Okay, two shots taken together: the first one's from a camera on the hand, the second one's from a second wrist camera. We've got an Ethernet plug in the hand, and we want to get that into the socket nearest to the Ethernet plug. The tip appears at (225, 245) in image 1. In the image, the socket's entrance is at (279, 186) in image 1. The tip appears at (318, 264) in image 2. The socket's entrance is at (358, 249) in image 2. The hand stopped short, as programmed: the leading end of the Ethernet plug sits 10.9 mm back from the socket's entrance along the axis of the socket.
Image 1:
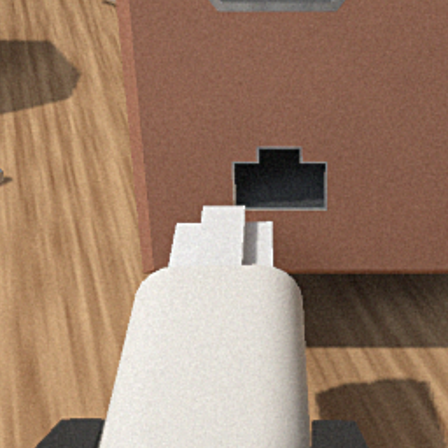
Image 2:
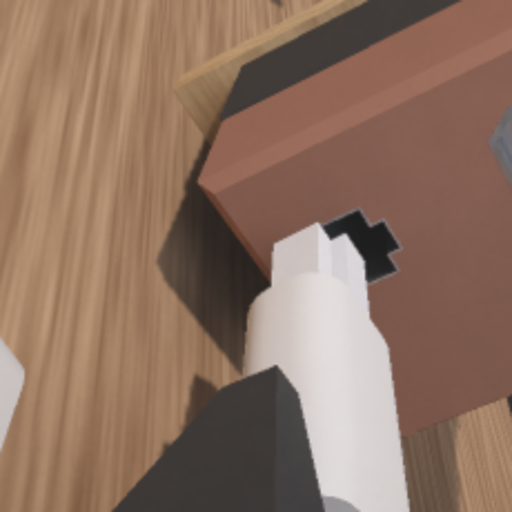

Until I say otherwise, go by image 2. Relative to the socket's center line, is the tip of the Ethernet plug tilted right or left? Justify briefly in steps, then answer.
Tip at (318, 264)
30 mm back along its center line: (322, 423)
If it were straight, that would be at (295, 426)
The difference has a component of 26.2 px right
At about 9.72 px/mm, that's 26.2 / 9.72 = 2.7 mm
Its back end leans asin(2.7 / 30) = 5° that way, so its tip points left
Answer: Left
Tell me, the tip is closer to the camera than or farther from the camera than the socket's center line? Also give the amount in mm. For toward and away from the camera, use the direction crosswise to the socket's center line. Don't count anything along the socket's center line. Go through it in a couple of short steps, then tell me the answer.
Image 2: tip at (318, 264), socket at (358, 249)
Image 1: tip at (225, 245), socket at (279, 186)
Let g be the gap along the axis, d the offset away from image 2's camera, and s the offset to the right in image 2
s ≈ -5.3 mm
In image 2 it looks 2.3 mm out along the axis: 0.54 g + 0.84 d + 0.03 s = 2.3
In image 1 it looks -6.3 mm across the axis (right is positive): 0.86 d + 0.52 s = -6.3
Solving: g = 11.0 mm, d = -4.1 mm
Answer: 4.1 mm closer
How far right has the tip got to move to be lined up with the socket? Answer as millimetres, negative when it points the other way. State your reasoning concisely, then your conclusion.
Tip at (318, 264), socket at (358, 249)
Gap along the axis ≈ 10.9 mm
Pushed straight in, it lands at (324, 222)
Its miss has a component of 36.5 px left
Scale that way ≈ 6.9 px/mm
Offset = 36.5 / 6.9 = 5.3 mm
Answer: +5.3
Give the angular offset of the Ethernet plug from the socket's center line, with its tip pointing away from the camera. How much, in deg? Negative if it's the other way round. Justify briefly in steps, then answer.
If it were straight, the Ethernet plug would be seen about 34° from end-on
It's seen about 33° from end-on
Its back end leans 34 - 33 = 1° closer to the camera, so its tip points farther from the camera
Answer: +1
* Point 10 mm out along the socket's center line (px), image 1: (277, 227)
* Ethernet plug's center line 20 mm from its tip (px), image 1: (217, 339)
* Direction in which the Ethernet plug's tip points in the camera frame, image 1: [-0.04, -0.40, 0.91]
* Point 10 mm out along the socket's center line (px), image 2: (355, 289)
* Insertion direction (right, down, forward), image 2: [-0.02, -0.50, 0.87]
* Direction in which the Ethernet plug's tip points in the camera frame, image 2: [-0.11, -0.49, 0.86]
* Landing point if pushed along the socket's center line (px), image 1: (232, 199)
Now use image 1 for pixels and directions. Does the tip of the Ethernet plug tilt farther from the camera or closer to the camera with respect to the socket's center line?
Farther
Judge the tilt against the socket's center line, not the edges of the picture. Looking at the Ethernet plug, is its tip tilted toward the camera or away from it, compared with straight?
away
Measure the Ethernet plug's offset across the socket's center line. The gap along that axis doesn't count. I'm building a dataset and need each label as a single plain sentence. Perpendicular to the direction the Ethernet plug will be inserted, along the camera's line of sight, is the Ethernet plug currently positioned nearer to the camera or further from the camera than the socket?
It is positioned further from the camera.
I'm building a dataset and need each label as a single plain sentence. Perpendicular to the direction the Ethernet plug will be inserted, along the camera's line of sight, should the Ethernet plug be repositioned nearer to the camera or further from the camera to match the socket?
It should be repositioned nearer to the camera.
